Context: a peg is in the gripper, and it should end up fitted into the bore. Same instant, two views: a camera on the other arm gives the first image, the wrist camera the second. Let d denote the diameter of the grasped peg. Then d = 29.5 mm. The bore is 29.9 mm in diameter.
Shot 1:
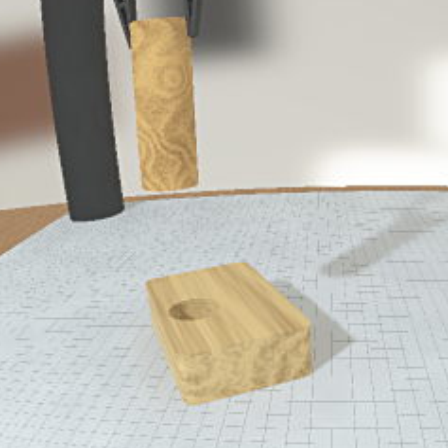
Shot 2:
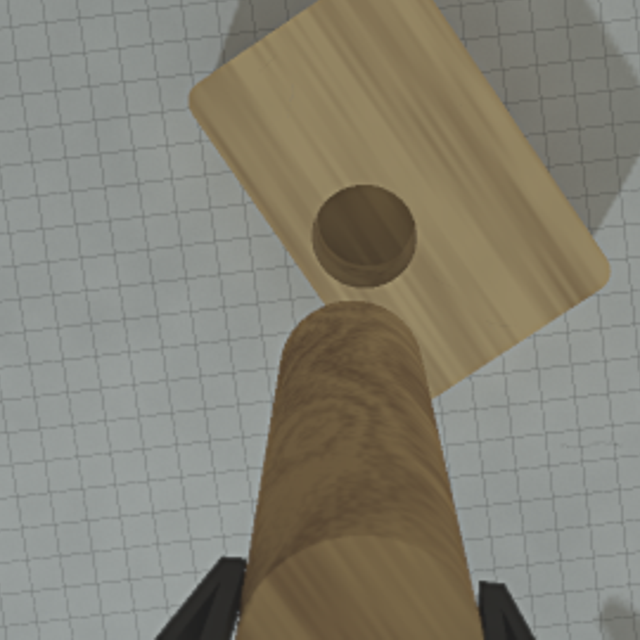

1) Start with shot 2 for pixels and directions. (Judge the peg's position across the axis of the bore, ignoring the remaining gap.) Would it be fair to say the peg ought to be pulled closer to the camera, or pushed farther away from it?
pulled
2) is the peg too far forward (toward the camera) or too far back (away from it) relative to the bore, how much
too far back, 8 mm
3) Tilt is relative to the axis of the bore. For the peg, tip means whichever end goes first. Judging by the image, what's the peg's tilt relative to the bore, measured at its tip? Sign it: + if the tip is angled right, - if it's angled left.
-3°
